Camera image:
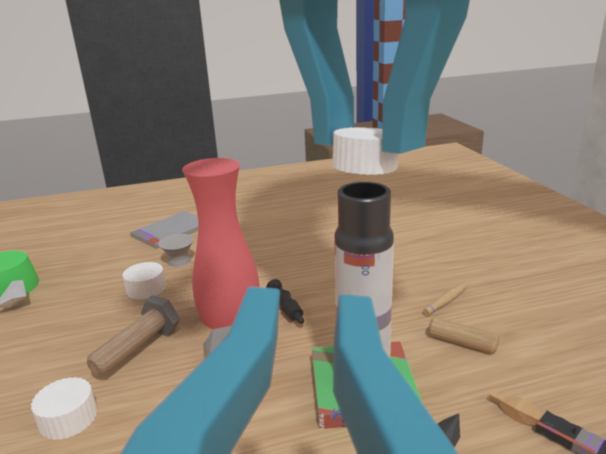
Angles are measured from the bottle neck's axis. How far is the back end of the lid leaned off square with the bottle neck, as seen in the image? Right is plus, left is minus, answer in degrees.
3°
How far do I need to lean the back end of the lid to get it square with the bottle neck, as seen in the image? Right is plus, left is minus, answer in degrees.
-3°
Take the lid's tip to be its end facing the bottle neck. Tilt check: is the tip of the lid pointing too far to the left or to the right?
left
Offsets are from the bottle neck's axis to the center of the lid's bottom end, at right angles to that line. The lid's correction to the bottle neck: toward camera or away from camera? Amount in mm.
Toward camera, 2.6 mm.
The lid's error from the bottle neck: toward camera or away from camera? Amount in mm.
Away from camera, 2.6 mm.
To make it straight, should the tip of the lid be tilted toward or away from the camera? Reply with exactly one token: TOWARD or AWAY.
AWAY
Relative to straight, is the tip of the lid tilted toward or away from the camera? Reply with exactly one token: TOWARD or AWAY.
TOWARD
